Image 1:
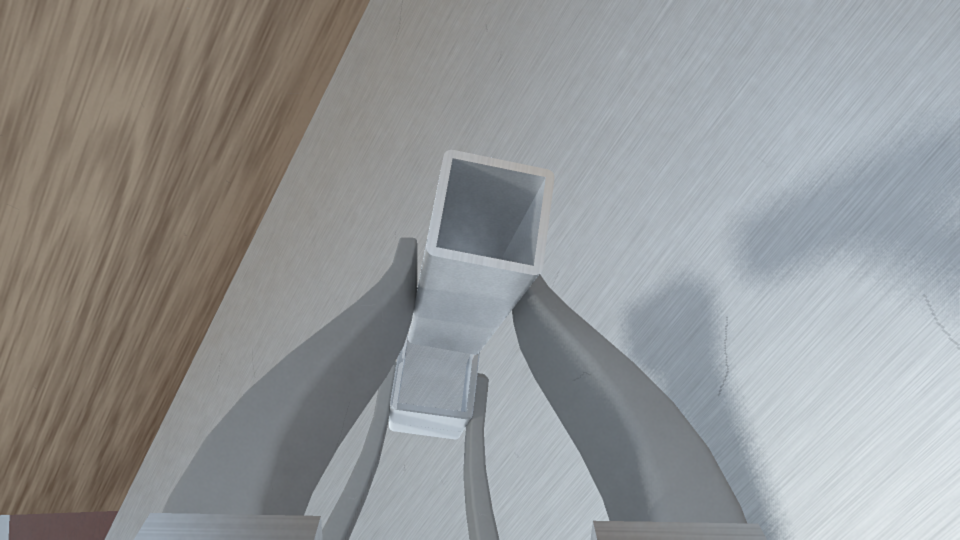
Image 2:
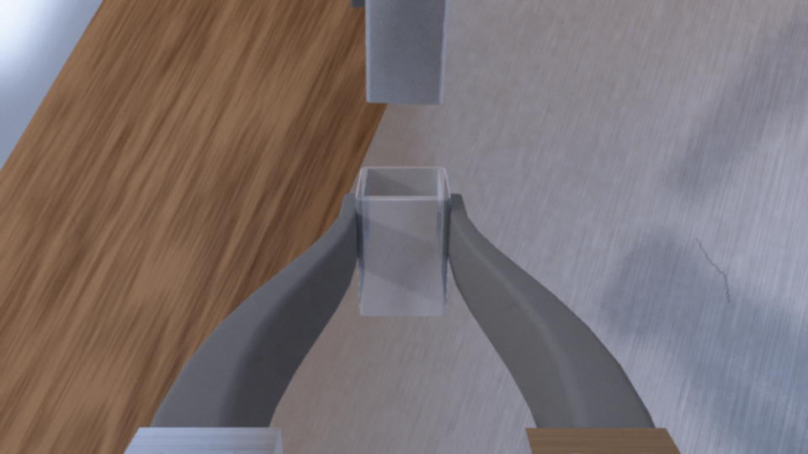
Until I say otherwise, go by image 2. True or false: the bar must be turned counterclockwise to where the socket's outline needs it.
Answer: True
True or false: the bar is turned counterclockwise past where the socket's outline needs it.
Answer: False
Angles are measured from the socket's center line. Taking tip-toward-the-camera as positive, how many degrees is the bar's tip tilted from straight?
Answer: -5.7 degrees
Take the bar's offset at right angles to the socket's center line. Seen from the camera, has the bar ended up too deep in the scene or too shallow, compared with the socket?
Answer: Too deep
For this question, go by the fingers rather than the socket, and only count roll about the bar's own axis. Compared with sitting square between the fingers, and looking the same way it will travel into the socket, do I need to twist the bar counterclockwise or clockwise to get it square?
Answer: counterclockwise
